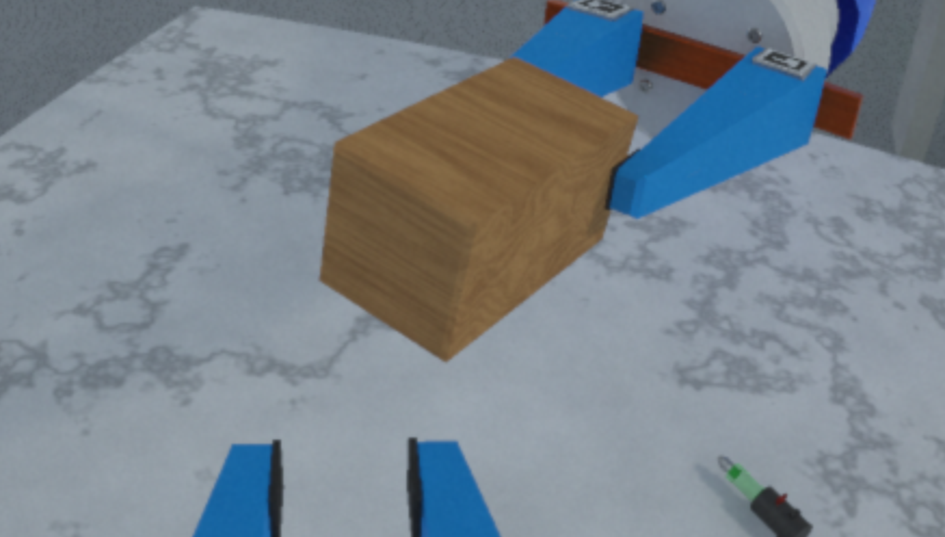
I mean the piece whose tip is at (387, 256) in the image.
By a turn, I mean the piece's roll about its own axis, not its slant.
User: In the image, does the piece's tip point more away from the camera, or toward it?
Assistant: Toward

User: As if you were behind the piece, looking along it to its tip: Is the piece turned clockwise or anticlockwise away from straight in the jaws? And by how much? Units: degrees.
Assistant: Anticlockwise, 7°

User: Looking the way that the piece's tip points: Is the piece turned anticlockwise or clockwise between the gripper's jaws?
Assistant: Anticlockwise

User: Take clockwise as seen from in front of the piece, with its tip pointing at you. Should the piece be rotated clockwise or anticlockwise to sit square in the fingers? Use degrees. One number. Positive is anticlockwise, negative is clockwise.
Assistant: 7

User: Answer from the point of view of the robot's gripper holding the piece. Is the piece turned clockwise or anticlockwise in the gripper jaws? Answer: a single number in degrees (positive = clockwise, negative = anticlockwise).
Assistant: -7
